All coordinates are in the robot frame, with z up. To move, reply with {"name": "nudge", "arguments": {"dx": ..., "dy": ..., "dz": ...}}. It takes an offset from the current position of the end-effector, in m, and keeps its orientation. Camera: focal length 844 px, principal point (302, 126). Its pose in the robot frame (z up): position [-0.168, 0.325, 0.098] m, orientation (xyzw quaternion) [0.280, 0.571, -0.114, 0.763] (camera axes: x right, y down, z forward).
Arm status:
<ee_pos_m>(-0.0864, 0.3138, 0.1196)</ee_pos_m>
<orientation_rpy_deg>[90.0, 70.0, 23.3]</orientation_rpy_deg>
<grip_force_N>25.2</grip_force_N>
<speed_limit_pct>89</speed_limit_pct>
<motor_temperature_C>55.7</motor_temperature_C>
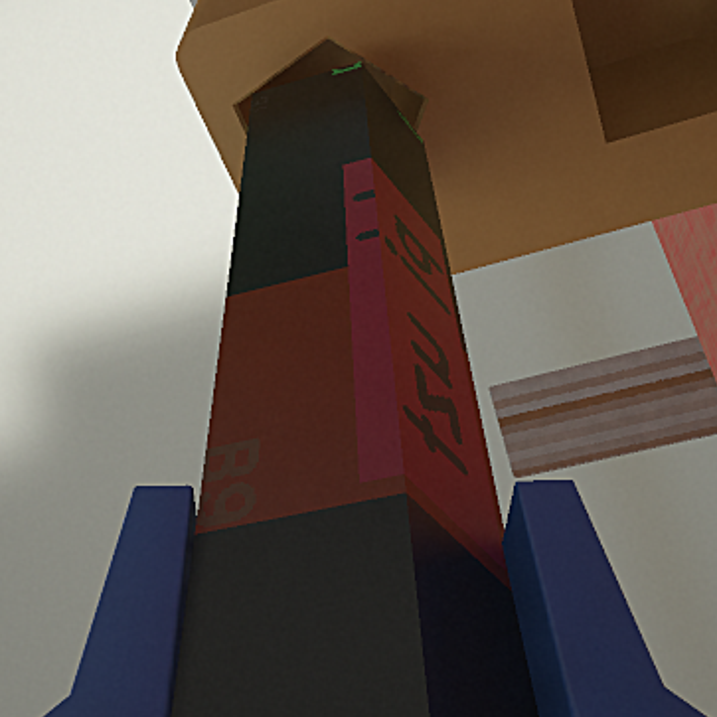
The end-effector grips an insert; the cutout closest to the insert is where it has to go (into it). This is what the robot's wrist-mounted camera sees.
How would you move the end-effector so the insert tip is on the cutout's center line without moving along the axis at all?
{"name": "nudge", "arguments": {"dx": 0.0004, "dy": 0.0002, "dz": 0.0000}}

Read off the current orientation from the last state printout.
[90.0, 70.0, 23.3]
